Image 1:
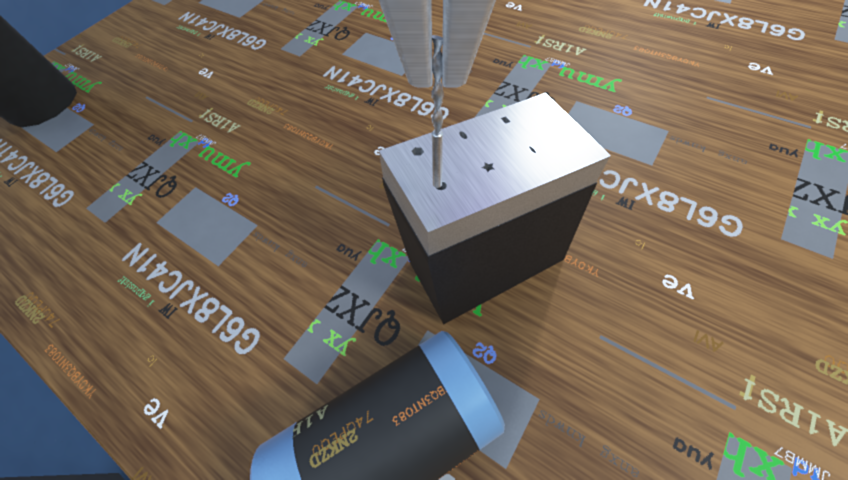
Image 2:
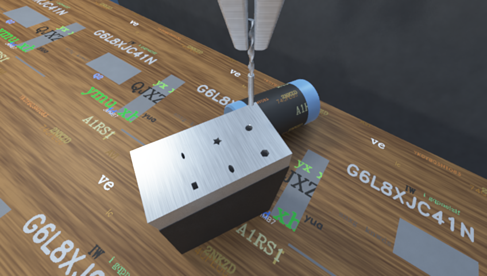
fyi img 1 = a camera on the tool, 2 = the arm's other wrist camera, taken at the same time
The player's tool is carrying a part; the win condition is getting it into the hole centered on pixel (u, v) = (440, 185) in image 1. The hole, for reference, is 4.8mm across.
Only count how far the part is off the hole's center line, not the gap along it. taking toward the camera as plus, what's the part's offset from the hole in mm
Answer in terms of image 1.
+10.1 mm

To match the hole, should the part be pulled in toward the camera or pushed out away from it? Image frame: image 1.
Pushed out

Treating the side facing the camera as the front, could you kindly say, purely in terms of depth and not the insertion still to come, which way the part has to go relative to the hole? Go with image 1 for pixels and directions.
Toward the back

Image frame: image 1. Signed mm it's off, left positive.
1.4 mm

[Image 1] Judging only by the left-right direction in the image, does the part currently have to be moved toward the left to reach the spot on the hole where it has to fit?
No

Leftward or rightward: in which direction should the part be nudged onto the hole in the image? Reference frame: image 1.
Rightward
